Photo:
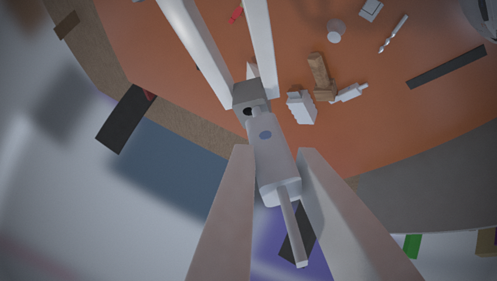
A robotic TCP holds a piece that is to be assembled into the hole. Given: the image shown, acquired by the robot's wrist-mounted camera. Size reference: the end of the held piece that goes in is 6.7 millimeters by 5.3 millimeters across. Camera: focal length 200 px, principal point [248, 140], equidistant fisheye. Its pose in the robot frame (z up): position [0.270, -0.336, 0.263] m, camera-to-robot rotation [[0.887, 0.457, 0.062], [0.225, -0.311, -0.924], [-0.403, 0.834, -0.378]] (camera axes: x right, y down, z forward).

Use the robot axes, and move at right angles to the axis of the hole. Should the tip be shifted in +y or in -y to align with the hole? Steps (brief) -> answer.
Move right ≈ -5.0 mm, along [0.87, 0.26, -0.42]
Move away from the camera ≈ 1.9 mm, along [0.35, -0.92, 0.16]
y: -5.0 × 0.26 + 1.9 × -0.92 = -3.0 mm
Answer: -y

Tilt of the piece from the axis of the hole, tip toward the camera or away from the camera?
Away

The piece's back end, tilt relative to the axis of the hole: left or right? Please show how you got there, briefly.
Tip at [257, 110]
50 mm back along its center line: [277, 176]
If it were straight, that would be at [260, 189]
The difference has a component of 15.6 px right
At about 2.28 px/mm, that's 15.6 / 2.28 = 6.8 mm
Its back end leans asin(6.8 / 50) = 8° that way, so its tip points left
Answer: Right

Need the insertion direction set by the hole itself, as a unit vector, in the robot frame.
[-0.34, -0.29, -0.89]

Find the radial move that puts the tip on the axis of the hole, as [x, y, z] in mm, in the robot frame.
[-3.7, -3.1, 2.4]

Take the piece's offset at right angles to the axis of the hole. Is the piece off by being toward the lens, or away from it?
Toward the lens, 1.9 mm.

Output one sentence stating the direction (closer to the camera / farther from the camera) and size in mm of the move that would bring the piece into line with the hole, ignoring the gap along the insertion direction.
Move it 1.9 mm farther from the camera.

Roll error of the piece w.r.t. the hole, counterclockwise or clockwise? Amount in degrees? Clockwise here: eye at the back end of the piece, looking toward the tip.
Hard to tell from this view: somewhere between 21 deg clockwise and 10 deg counterclockwise. A closer look or another angle would help.

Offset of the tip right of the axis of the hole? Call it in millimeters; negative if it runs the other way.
5.0

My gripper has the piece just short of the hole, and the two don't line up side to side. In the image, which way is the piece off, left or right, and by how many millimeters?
Right, 5.0 mm
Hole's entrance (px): [248, 111]
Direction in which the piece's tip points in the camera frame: [-0.14, -0.66, 0.74]
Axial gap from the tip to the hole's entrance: 1.2 mm
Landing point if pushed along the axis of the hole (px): [257, 109]
